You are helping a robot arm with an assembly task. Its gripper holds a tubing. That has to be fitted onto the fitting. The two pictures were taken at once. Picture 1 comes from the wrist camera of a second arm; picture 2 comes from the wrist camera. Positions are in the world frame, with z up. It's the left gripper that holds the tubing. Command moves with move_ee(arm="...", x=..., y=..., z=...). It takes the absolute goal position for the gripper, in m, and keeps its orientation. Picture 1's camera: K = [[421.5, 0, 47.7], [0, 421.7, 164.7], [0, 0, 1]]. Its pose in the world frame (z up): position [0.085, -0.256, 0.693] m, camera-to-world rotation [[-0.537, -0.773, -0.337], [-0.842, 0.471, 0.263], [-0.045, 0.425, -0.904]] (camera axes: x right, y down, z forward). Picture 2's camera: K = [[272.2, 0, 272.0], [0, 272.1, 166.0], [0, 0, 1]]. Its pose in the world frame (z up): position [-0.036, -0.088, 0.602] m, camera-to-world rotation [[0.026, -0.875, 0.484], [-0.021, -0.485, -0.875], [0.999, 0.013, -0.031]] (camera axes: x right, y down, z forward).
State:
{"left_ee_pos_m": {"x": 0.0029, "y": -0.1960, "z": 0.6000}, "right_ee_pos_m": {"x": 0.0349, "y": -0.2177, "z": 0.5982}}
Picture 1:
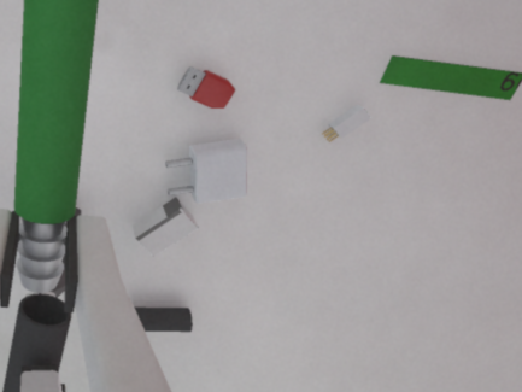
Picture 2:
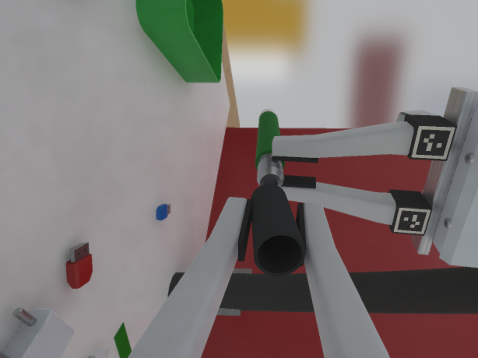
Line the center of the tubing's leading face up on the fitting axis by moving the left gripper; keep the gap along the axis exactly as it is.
move_ee(arm="left", x=0.0045, y=-0.1940, z=0.6011)
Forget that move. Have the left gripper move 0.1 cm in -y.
move_ee(arm="left", x=0.0029, y=-0.1970, z=0.6000)
